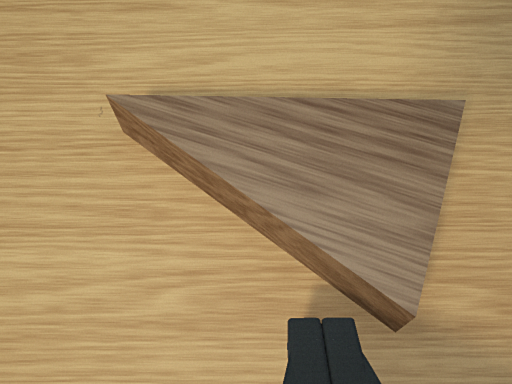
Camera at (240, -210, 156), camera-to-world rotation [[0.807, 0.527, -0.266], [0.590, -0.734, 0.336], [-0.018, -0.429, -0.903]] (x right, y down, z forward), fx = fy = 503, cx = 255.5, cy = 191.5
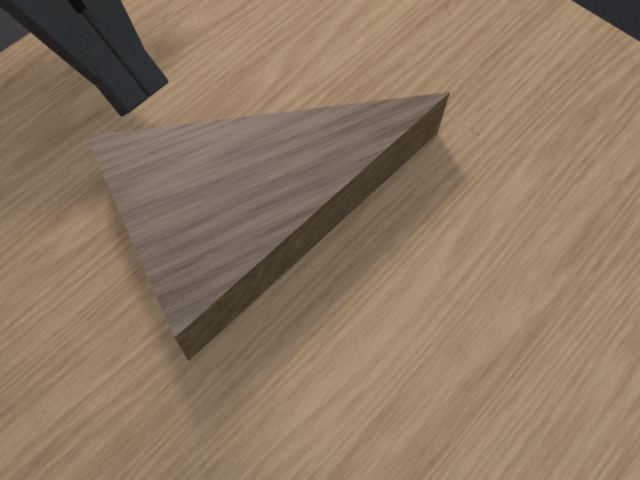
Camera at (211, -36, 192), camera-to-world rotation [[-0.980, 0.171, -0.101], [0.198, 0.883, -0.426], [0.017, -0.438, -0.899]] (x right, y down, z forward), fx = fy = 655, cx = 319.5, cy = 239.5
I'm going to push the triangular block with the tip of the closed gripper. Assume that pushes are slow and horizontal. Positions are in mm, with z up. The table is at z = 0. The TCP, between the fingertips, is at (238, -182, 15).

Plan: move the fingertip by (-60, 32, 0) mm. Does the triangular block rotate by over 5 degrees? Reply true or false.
true

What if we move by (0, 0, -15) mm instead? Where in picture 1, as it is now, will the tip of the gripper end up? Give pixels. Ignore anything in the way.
(315, 342)

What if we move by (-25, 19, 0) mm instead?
(284, 232)
